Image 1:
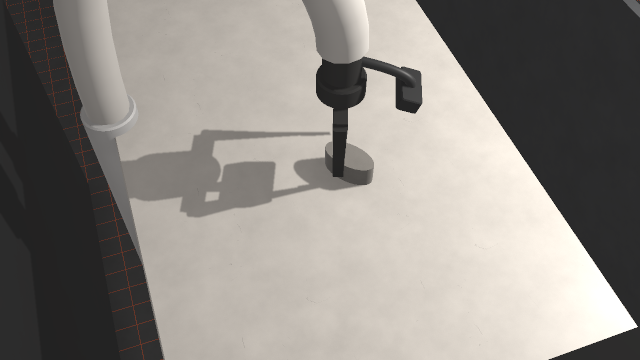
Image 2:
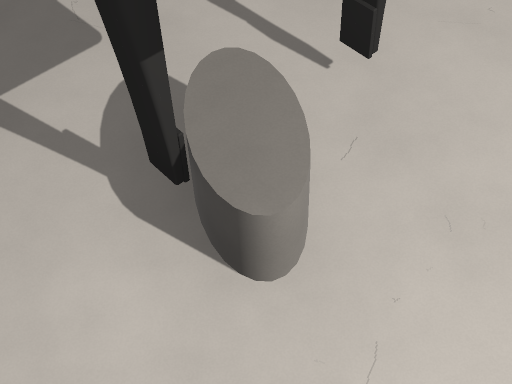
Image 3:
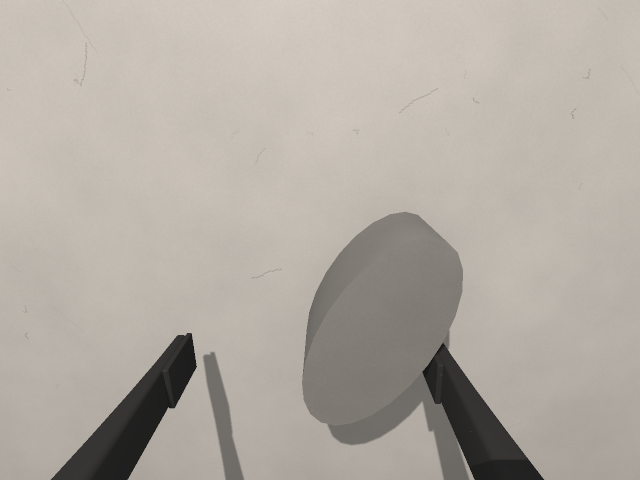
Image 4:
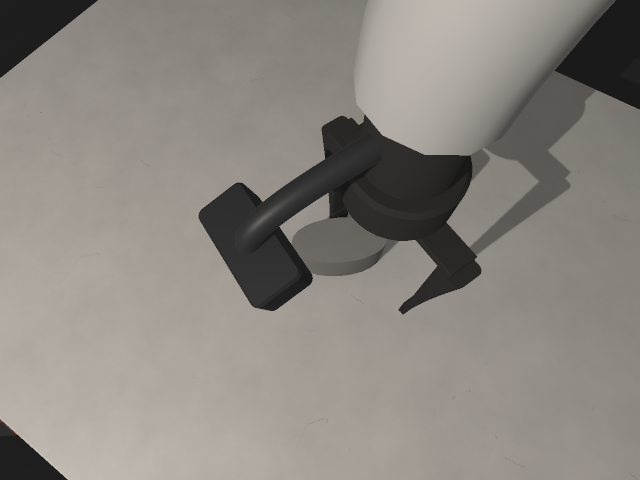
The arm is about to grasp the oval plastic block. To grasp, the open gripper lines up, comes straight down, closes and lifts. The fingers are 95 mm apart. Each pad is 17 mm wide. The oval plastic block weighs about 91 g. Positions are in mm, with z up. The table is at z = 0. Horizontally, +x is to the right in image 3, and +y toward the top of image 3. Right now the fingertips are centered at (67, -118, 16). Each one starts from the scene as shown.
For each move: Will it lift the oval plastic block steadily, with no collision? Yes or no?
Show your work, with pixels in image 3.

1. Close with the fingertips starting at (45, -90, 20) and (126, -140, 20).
Open fingertips: (247, 290) and (443, 396)
Their height above the table: 20 mm
Way in: clear.
The fingers overlap it by 18 mm from their tips.
Width at the pads: 40 mm
Once gripped, the pads press on it head-on.
Weight: about 91 g
Center of mass: (371, 313), 16 mm horizontally from the middle of where it's gripped
The pads can hold that.
Answer: Yes

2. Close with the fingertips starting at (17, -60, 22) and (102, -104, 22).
Open fingertips: (166, 216) and (393, 324)
Their height above the table: 22 mm
Way in: a finger hits the oval plastic block at (390, 363).
Answer: No

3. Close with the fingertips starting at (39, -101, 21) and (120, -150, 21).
Open fingertips: (235, 314) and (428, 416)
Their height above the table: 21 mm
Way in: clear.
The fingers overlap it by 17 mm from their tips.
Width at the pads: 36 mm
Once gripped, the pads press on it about 15° from head-on.
Weight: about 91 g
Center of mass: (371, 313), 28 mm horizontally from the middle of where it's gripped
The pads can hold that.
Answer: Yes

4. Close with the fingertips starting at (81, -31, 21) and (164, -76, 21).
Open fingertips: (343, 131) and (564, 257)
Their height above the table: 21 mm
Way in: clear.
Between the pads: nothing. They close 6 mm to the side of it.
Answer: No

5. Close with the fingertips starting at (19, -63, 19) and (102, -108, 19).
Open fingertips: (173, 221) and (391, 330)
Their height above the table: 19 mm
Way in: a finger hits the oval plastic block at (389, 374).
Answer: No

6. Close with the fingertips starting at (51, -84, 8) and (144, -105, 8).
Open fingertips: (268, 264) and (484, 309)
Their height above the table: 8 mm
Way in: clear.
The fingers overlap it by 30 mm from their tips.
Width at the pads: 44 mm
Once gripped, the pads press on it about 5° from head-on.
Weight: about 91 g
Center of mass: (371, 313), 7 mm horizontally from the middle of where it's gripped
The pads can hold that.
Answer: Yes
